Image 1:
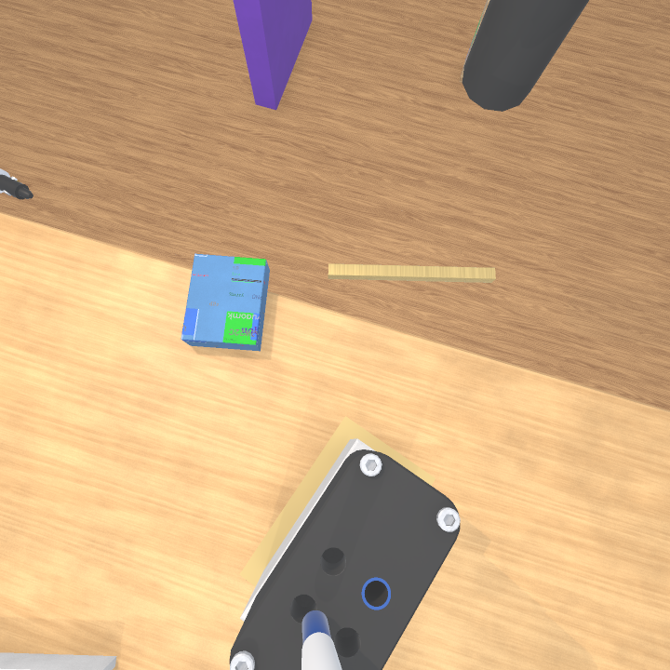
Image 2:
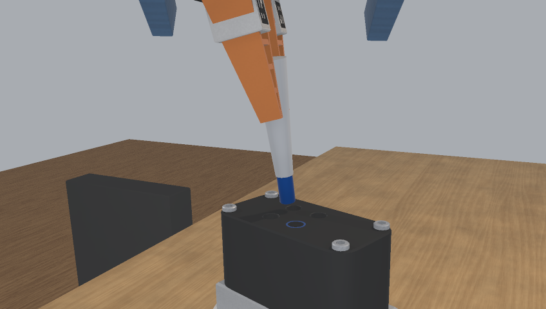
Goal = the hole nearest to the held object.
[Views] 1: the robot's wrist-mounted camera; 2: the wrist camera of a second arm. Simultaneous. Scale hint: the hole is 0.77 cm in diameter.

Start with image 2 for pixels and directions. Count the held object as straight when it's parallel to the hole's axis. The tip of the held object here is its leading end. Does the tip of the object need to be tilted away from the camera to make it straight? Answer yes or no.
no
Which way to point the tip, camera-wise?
Toward the camera.
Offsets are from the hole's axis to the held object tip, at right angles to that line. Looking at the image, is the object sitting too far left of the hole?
Yes
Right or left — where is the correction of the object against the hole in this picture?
Right
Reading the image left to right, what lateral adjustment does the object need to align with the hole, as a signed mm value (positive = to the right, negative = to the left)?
+2.8 mm
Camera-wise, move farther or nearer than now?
Farther
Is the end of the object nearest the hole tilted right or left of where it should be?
right
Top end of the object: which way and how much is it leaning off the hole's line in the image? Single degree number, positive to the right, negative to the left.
-5.9°
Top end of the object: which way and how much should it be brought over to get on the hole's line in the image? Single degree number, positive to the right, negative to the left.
5.9°
